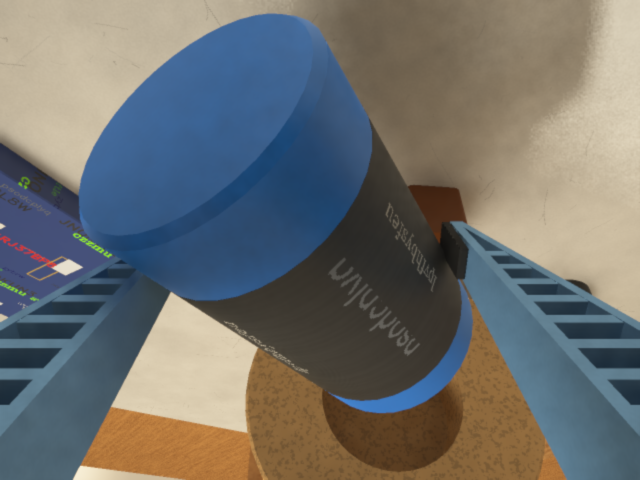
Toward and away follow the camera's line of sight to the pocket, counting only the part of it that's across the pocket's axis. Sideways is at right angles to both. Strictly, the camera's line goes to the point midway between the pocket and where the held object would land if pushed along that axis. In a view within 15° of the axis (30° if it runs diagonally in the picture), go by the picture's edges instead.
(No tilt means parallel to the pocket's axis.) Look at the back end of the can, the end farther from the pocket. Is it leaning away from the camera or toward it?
Toward it
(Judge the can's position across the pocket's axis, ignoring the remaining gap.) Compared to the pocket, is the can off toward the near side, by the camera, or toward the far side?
Toward the near side, 3.8 mm.
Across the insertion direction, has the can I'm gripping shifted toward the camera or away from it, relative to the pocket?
It has shifted toward the camera.
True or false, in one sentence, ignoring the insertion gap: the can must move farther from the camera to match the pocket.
True, it must move farther from the camera.
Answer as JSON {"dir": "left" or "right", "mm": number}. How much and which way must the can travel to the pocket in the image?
{"dir": "right", "mm": 9.2}
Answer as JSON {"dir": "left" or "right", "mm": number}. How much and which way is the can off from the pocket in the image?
{"dir": "left", "mm": 9.2}
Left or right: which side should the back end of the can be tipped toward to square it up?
Right
